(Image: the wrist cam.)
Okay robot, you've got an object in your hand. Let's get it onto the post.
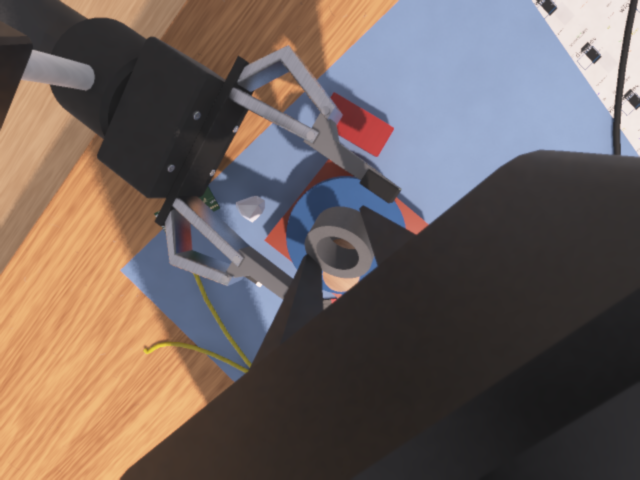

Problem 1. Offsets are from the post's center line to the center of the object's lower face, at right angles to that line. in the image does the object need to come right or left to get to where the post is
left

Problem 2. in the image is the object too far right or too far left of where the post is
too far right

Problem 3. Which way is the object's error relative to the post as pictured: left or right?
Right

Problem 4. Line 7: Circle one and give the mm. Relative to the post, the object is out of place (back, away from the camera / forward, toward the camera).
Forward, toward the camera, 26.7 mm

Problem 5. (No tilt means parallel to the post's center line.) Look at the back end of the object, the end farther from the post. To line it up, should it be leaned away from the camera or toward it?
Toward it

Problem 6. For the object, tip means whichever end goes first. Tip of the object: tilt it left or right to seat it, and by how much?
Left by 19°
